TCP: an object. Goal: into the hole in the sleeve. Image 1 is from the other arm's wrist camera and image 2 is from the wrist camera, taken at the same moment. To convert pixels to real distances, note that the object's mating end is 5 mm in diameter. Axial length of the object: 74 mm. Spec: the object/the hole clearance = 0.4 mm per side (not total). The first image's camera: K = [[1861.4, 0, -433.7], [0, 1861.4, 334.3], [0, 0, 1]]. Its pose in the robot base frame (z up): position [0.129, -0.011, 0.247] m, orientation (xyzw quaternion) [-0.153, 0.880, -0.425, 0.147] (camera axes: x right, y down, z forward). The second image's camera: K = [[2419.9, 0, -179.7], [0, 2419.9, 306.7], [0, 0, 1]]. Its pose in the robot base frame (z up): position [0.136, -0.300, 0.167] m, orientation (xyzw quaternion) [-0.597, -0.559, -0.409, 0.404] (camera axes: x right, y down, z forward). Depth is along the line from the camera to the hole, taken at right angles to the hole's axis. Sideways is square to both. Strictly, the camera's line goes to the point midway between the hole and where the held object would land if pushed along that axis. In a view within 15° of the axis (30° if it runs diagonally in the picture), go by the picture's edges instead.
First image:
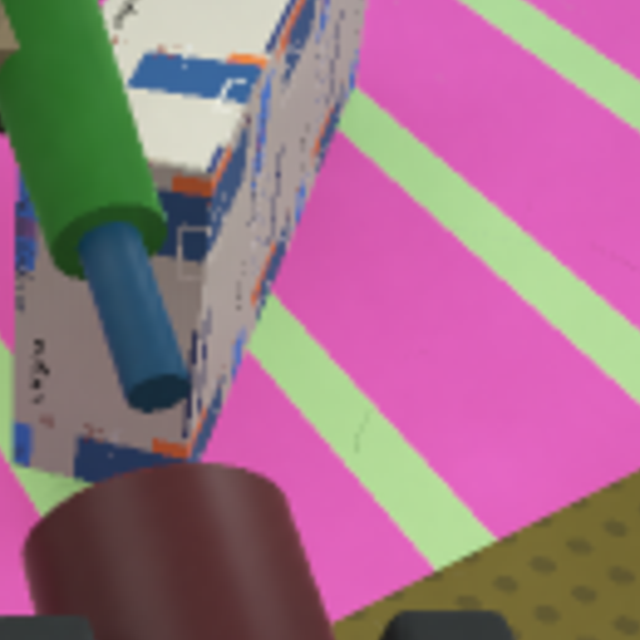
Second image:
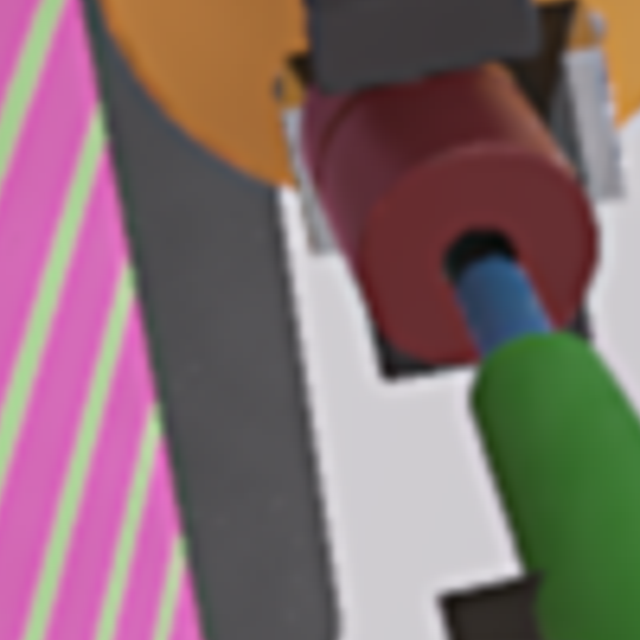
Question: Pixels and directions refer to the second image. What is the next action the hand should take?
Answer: Move the object 4 mm away from the viewer. Then guide it straight in.
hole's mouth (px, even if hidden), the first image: [152, 531]
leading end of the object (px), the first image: [158, 393]
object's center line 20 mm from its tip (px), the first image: [94, 199]
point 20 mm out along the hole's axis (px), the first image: [86, 308]
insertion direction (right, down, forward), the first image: [0.06, 0.80, -0.60]
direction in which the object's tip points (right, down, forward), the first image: [0.07, 0.78, -0.62]
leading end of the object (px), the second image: [491, 290]
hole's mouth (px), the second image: [479, 260]
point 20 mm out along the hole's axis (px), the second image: [547, 383]
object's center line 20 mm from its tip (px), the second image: [557, 431]
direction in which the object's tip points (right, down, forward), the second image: [0.04, -0.45, 0.89]
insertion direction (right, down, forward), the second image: [0.01, -0.44, 0.90]
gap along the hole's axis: 13 mm
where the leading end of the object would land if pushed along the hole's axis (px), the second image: [451, 217]
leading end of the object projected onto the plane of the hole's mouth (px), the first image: [203, 538]
